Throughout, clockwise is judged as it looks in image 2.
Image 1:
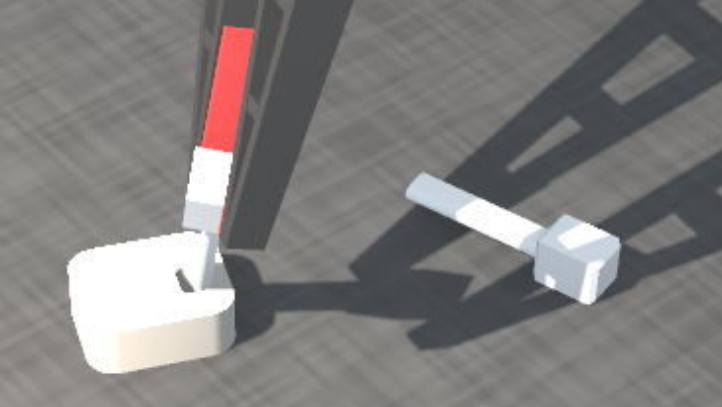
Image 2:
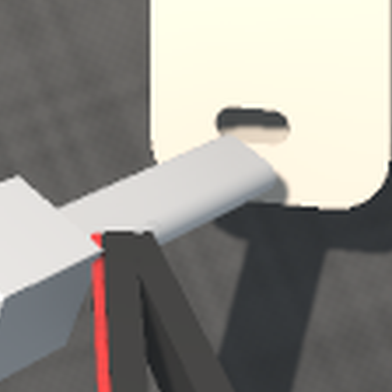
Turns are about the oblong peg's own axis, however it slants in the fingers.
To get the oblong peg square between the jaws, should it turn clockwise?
No
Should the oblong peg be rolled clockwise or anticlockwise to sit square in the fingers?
Anticlockwise
